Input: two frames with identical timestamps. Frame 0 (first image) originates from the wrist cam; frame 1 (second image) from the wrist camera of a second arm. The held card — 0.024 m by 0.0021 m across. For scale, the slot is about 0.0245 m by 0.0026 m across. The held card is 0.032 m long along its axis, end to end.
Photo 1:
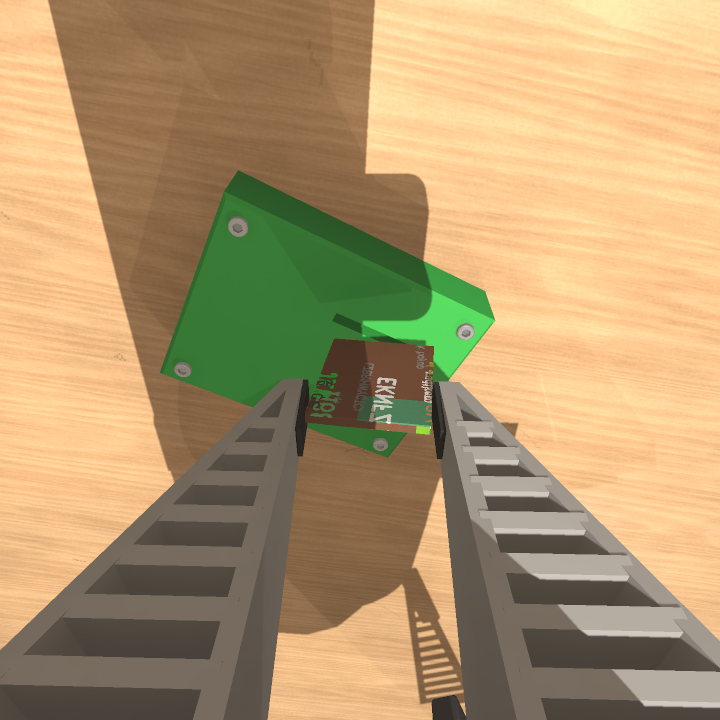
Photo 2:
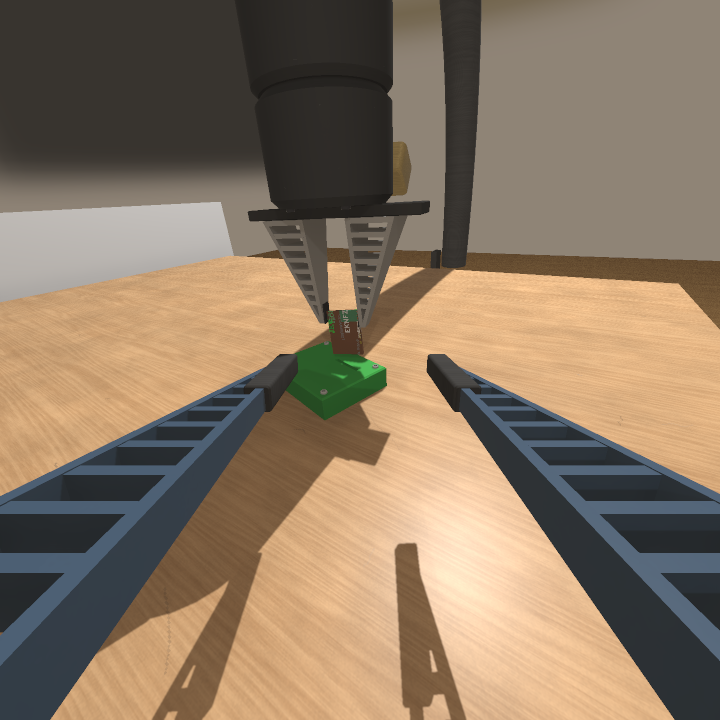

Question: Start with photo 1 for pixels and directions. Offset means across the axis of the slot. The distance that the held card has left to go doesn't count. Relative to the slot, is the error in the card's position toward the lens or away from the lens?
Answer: Toward the lens

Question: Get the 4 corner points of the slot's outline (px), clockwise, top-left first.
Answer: (336, 312), (421, 350), (416, 357), (331, 320)

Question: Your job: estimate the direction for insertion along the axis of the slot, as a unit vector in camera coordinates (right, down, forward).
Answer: [0.02, -0.59, 0.80]

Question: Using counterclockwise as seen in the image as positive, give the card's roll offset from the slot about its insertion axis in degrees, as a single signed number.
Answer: 26

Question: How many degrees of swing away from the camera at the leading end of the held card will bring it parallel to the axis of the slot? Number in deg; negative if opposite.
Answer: -7

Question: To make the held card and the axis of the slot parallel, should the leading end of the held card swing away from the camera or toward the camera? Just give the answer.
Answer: toward

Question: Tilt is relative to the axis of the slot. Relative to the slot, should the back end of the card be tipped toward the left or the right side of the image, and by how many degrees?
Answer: Toward the right side, 6 degrees

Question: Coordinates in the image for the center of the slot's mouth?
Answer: (377, 336)

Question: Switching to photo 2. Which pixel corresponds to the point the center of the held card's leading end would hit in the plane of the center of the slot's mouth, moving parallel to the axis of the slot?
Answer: (349, 363)

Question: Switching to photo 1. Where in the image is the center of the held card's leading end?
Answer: (383, 345)

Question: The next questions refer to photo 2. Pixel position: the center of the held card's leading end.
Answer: (348, 353)

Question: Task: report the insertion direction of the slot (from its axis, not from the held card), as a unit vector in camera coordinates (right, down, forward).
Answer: [0.06, 0.88, 0.48]

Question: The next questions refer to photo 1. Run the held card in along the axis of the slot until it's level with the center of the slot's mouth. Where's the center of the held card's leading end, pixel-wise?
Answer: (383, 328)

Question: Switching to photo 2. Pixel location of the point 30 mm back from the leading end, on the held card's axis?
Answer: (342, 312)

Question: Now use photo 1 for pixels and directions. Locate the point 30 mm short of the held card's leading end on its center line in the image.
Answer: (367, 418)

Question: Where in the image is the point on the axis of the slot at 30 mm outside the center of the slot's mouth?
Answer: (378, 415)

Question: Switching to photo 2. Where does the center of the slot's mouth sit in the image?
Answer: (346, 364)

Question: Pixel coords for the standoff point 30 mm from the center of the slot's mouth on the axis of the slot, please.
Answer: (342, 326)

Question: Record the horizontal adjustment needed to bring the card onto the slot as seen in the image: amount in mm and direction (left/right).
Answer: 2.2 mm left

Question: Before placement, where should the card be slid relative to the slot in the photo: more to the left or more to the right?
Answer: It should be slid more to the left.
